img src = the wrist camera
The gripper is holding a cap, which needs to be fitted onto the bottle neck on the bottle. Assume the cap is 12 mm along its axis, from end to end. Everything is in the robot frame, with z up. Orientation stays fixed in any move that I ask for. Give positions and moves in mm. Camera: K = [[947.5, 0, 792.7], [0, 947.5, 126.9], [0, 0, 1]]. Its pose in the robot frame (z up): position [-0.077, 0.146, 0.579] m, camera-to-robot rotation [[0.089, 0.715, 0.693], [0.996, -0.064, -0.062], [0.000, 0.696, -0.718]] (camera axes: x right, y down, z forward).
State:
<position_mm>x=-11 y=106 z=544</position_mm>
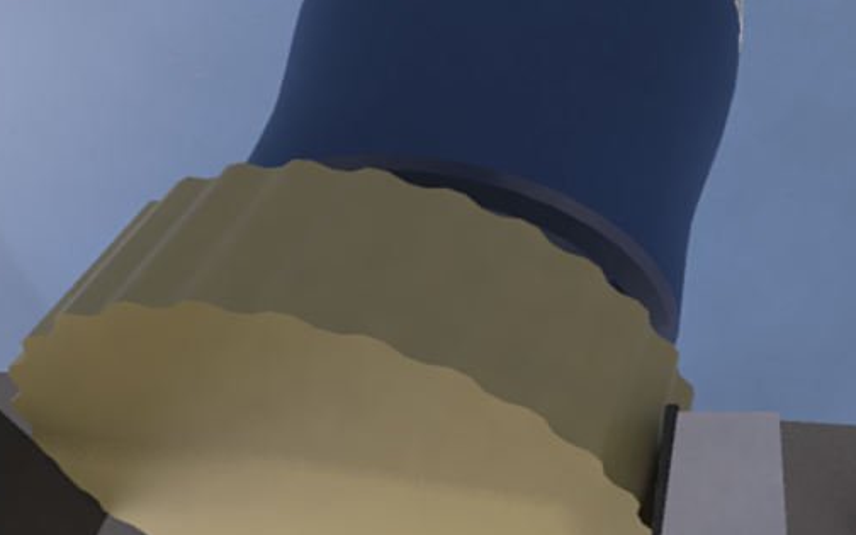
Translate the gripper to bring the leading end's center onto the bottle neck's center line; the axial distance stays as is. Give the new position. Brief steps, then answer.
Now at x=-11 y=106 z=544
Move by x=5 y=-1 z=0
x: -11 + 5 = -6
y: 106 - 1 = 105
z: 544 + 0 = 544
So: x=-6 y=105 z=544
